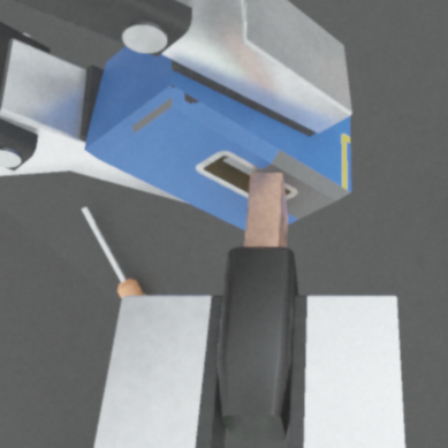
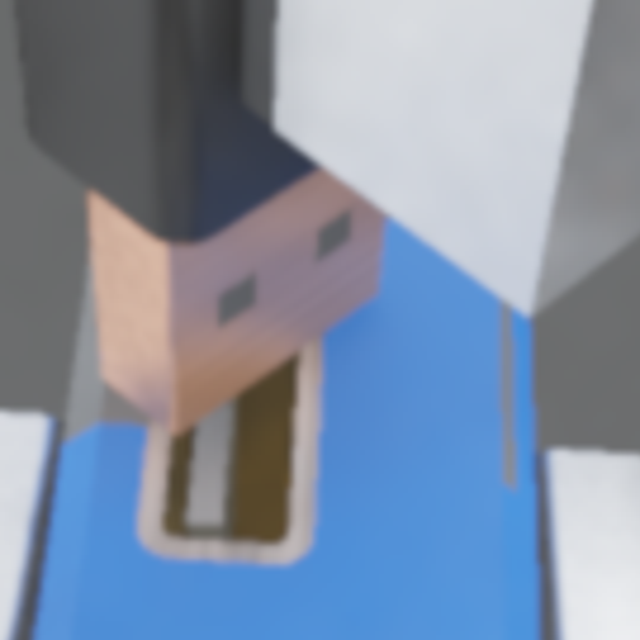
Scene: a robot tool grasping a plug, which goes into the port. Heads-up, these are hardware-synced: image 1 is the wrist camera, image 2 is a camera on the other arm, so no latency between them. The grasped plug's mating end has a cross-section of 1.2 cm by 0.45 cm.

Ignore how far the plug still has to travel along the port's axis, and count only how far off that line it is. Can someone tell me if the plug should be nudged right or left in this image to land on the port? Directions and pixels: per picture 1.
It should be nudged left.
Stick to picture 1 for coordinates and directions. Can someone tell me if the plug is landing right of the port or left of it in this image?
It's landing right of it.
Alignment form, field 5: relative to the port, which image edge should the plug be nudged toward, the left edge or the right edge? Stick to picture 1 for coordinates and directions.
Left edge
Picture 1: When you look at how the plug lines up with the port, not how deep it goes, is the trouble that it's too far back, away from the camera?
Yes
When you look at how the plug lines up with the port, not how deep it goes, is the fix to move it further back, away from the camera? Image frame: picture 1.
No
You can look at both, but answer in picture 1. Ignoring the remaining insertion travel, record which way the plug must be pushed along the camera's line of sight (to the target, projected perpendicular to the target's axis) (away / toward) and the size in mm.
Toward, 3 mm
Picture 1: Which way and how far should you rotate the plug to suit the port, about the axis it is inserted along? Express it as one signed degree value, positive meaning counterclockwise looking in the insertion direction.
+43°
